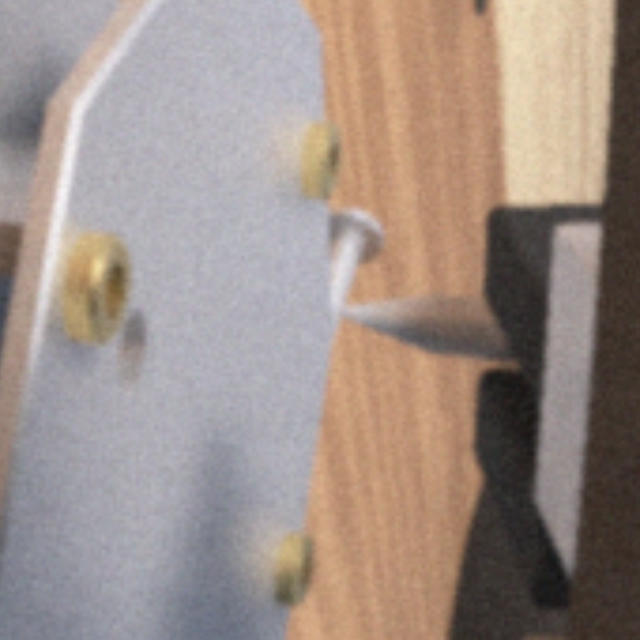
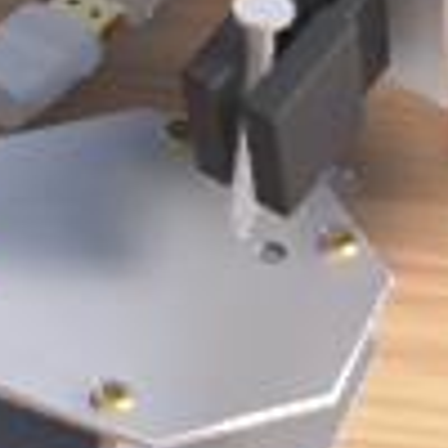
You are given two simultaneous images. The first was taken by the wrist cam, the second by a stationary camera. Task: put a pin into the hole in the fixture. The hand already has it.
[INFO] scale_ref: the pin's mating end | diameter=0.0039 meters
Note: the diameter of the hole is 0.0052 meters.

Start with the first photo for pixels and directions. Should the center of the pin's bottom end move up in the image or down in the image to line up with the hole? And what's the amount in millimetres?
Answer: down, 4.0 mm
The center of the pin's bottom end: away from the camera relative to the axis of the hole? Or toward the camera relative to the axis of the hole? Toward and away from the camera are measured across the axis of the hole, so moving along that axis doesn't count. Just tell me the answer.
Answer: away
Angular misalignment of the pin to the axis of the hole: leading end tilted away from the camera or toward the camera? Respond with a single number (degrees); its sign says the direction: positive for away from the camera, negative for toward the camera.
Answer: -2
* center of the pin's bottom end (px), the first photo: (342, 312)
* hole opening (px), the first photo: (132, 352)
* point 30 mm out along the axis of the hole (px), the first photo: (638, 409)
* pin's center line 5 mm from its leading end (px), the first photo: (420, 321)
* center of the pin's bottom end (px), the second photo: (240, 239)
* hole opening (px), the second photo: (271, 252)
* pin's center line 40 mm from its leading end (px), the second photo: (260, 35)
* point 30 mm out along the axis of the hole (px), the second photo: (294, 108)
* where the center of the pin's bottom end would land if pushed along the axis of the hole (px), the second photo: (233, 287)
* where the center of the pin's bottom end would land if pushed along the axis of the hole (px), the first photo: (186, 294)
